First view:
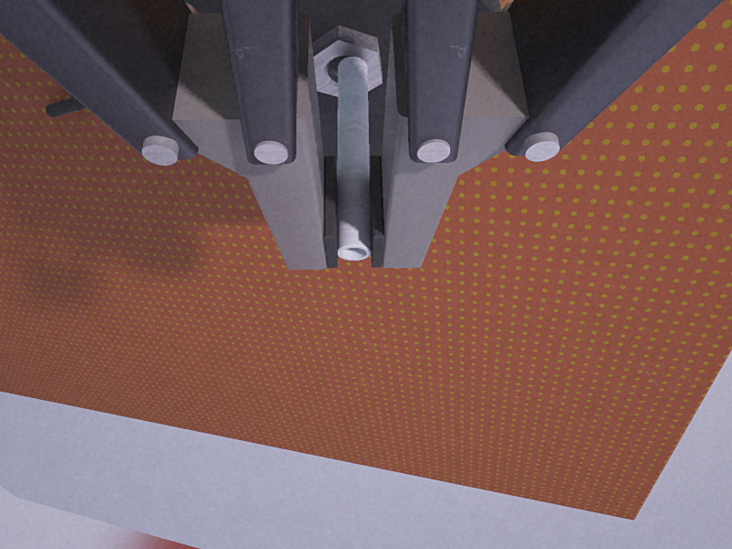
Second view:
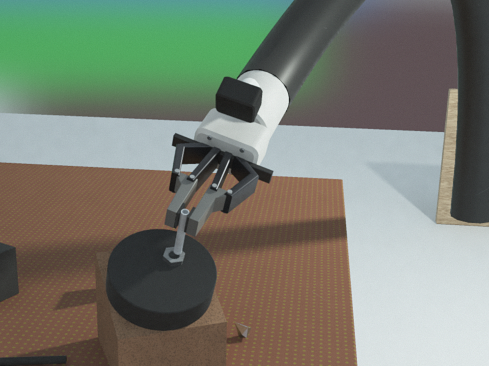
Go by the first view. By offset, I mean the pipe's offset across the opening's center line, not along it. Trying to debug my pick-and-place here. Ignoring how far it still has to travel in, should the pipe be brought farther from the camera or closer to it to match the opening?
Farther
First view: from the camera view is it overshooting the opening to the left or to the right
to the right
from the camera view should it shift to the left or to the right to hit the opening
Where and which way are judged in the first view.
to the left
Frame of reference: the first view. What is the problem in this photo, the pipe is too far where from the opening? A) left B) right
B
